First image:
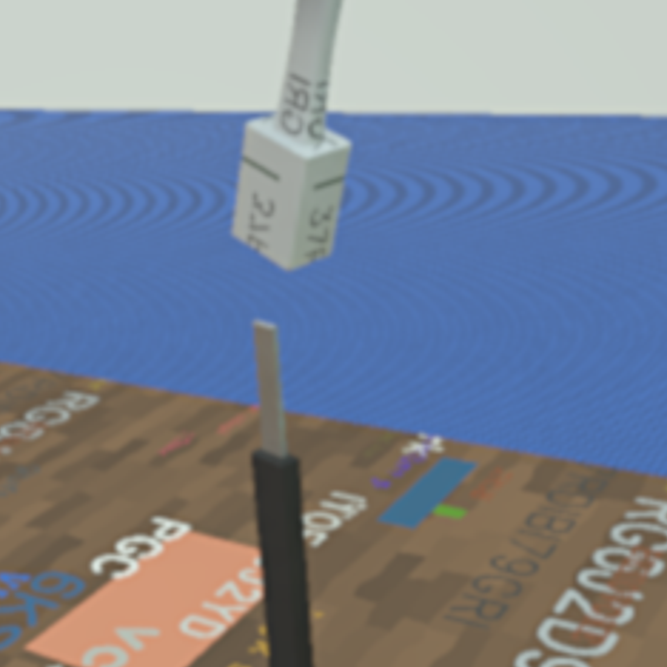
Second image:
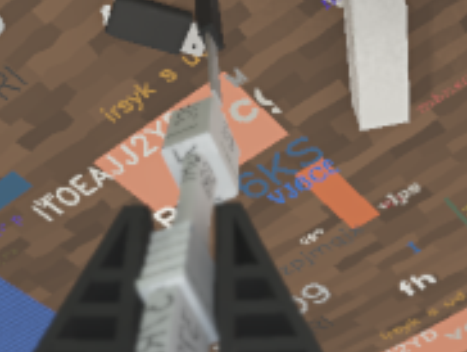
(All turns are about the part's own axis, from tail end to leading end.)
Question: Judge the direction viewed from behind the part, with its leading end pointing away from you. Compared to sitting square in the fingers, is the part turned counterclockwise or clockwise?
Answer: Counterclockwise
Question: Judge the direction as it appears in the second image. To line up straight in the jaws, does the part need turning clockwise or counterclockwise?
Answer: Clockwise
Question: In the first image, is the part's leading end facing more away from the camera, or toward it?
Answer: Away
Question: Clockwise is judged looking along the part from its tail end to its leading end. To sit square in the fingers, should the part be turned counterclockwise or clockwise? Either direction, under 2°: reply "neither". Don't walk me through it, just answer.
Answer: Clockwise
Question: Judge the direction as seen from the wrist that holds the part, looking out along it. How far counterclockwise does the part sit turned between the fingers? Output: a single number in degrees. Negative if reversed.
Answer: 20
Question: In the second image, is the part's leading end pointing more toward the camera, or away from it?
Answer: Away
